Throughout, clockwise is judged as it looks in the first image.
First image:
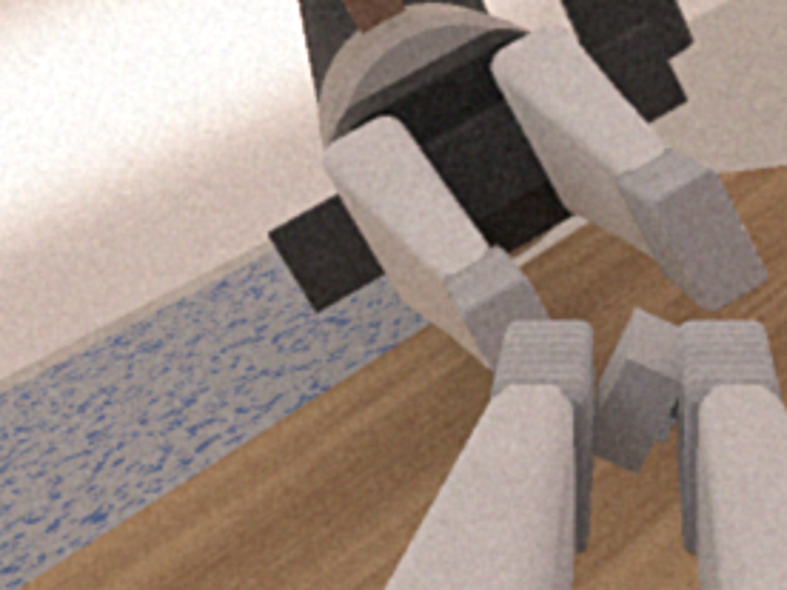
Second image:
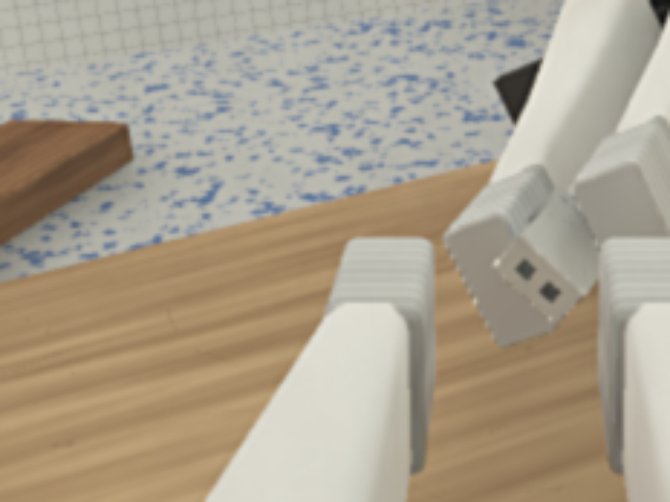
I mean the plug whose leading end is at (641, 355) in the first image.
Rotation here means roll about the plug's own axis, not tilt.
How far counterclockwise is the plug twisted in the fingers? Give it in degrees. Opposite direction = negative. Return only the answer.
-24
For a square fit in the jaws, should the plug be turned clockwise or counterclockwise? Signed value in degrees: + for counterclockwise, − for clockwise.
24
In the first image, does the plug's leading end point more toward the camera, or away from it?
away
